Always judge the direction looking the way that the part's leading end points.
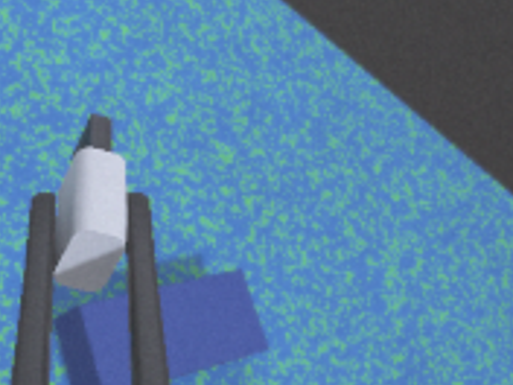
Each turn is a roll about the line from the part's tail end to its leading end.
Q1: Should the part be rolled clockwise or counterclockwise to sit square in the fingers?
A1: Counterclockwise
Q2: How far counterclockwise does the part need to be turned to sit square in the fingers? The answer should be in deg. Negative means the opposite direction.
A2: 20
